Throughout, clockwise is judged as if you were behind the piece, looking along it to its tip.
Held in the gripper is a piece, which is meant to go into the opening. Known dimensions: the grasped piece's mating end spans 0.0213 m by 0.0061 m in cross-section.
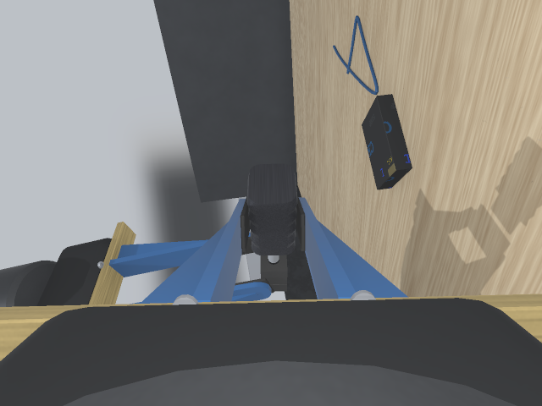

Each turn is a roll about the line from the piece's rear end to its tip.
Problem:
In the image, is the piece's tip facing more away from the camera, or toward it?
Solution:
Away
